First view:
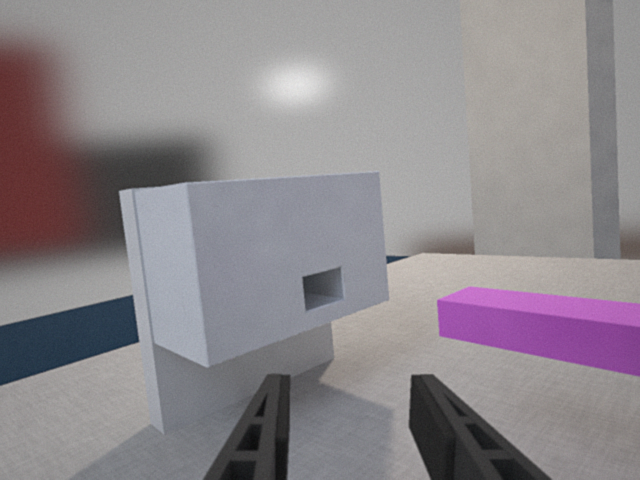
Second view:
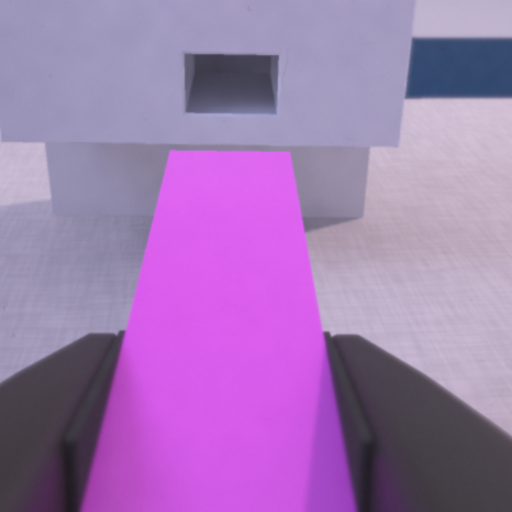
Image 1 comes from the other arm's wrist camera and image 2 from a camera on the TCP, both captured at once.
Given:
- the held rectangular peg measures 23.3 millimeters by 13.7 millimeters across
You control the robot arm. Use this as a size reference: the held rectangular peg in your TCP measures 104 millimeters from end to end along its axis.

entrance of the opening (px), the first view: (324, 288)
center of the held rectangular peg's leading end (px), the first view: (454, 310)
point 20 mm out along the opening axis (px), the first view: (354, 292)
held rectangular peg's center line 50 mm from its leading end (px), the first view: (606, 332)
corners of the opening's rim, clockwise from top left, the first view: (303, 277), (341, 267), (344, 298), (306, 311)
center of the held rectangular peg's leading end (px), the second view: (229, 184)
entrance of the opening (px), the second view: (231, 85)
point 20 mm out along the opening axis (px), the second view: (230, 104)
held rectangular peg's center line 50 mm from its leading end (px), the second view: (226, 318)
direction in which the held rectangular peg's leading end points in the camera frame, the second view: [-0.02, -0.47, 0.88]
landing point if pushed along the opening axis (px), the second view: (232, 90)
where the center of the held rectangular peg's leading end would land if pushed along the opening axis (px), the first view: (325, 291)
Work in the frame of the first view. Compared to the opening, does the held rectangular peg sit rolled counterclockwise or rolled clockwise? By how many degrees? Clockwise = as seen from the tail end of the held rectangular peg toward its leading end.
0°
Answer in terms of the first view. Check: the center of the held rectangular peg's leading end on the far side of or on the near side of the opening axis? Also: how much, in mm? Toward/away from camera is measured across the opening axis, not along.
far side, 0.8 mm
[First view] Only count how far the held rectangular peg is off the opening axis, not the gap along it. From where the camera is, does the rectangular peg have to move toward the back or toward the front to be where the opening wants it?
front
